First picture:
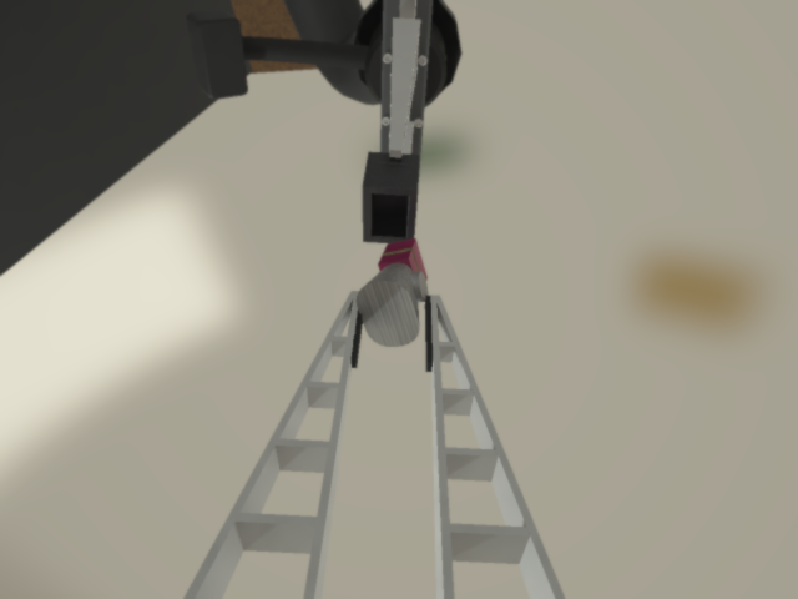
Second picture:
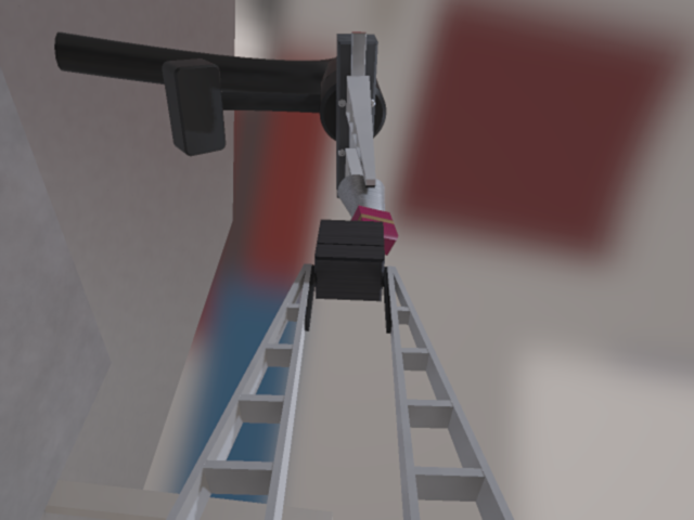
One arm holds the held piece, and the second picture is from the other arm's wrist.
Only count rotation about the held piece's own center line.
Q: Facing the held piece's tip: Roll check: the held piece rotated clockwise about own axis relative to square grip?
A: Yes

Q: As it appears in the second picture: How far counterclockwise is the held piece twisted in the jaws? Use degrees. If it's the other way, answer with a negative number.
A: -19

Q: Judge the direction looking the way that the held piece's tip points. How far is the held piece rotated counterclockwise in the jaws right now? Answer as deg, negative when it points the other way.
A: 19

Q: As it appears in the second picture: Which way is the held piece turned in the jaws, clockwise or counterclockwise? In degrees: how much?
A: Clockwise, 19°
